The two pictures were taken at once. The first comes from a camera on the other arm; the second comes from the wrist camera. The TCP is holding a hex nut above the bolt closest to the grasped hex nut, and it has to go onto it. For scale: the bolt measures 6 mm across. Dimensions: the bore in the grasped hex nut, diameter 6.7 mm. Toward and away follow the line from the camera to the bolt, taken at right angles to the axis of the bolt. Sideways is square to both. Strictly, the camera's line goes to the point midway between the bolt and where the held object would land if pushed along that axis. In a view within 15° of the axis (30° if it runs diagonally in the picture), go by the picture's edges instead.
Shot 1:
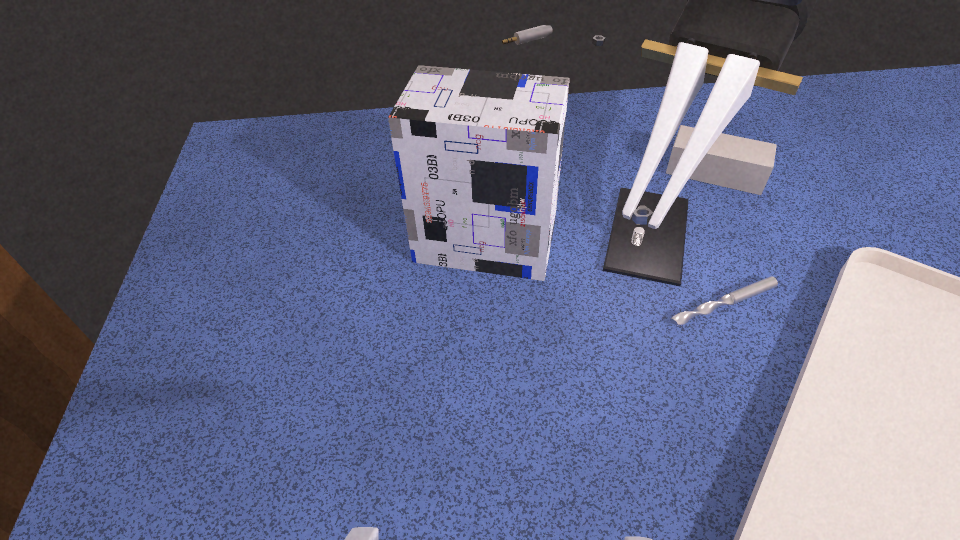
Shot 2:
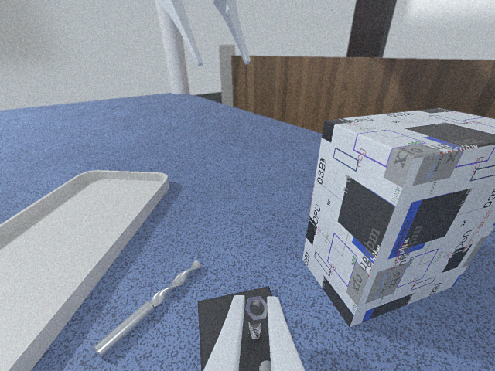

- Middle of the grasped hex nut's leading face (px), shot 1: [642, 220]
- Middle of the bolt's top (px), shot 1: [639, 230]
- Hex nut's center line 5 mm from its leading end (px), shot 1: [642, 212]
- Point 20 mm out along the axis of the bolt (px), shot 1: [646, 202]
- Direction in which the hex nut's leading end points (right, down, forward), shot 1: [0.12, 0.82, 0.55]
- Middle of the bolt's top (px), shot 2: [254, 321]
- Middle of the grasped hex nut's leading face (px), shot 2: [254, 312]
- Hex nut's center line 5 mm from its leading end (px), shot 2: [256, 307]
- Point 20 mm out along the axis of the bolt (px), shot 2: [255, 295]
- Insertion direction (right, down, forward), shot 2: [0.01, 0.86, 0.50]
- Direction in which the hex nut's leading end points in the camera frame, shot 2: [-0.20, 0.76, 0.62]
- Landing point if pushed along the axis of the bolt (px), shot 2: [254, 321]
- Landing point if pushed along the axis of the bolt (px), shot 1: [639, 230]

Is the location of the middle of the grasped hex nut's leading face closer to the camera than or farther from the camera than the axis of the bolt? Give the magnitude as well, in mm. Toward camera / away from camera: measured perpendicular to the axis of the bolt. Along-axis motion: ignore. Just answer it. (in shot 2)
0.0 mm

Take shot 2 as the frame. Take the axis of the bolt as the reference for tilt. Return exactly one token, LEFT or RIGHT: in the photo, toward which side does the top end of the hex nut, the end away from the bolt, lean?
RIGHT

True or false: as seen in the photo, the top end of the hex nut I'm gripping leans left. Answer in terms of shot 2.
False
